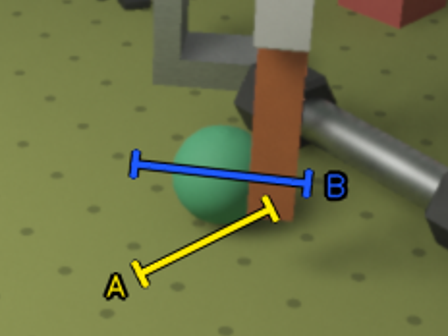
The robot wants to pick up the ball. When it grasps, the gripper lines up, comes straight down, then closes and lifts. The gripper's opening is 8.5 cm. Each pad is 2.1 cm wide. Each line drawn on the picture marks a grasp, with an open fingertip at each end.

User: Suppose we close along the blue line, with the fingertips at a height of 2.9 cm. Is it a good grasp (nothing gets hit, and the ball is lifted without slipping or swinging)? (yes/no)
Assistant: yes
